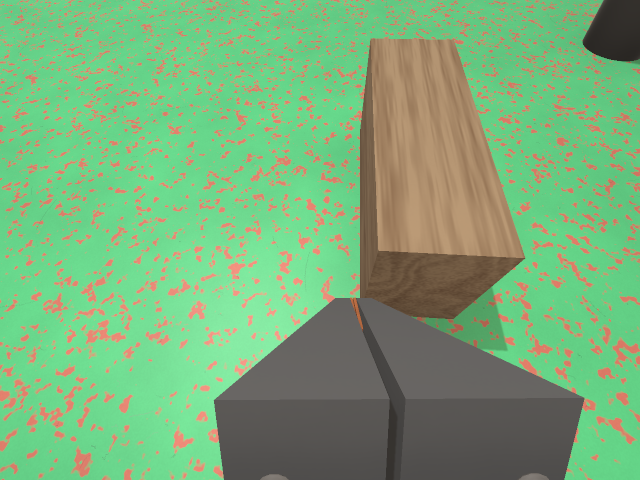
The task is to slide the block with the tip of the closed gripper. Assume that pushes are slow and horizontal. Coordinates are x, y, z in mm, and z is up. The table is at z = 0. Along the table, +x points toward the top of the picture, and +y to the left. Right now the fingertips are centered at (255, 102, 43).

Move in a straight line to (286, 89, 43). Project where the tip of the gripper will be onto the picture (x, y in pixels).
(379, 242)

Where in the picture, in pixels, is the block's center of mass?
(409, 169)

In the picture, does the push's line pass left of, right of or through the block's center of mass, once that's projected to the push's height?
Through it

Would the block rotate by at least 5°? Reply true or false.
false

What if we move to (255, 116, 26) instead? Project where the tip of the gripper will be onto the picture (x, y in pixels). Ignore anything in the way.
(314, 328)

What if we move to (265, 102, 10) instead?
(346, 317)
